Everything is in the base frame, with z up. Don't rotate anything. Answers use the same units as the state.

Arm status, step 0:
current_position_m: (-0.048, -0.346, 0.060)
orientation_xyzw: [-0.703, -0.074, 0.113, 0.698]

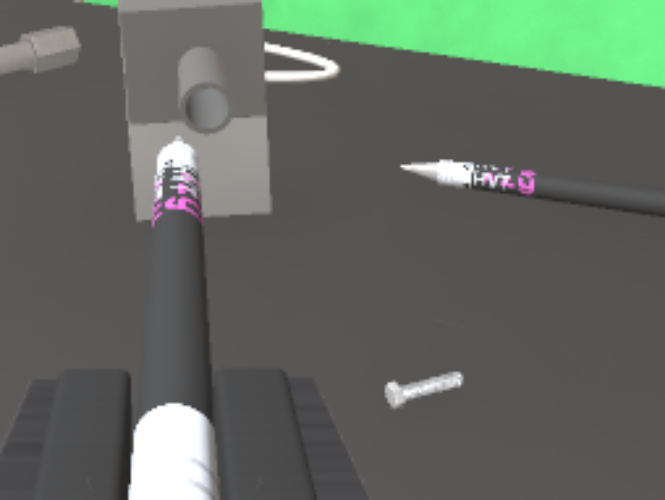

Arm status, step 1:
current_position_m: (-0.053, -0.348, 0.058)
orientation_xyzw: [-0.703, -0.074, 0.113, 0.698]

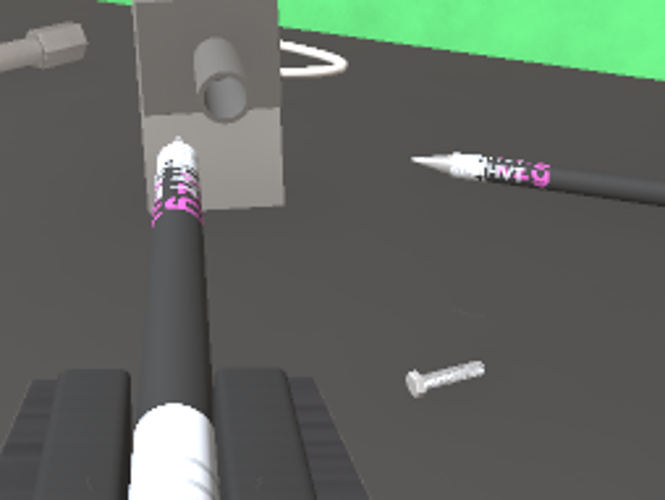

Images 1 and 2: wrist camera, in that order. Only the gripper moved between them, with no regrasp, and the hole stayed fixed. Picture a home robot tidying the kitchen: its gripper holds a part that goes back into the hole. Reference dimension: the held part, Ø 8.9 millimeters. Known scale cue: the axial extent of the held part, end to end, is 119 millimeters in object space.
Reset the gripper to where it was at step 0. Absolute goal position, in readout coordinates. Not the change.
(-0.048, -0.346, 0.060)
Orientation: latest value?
[-0.703, -0.074, 0.113, 0.698]
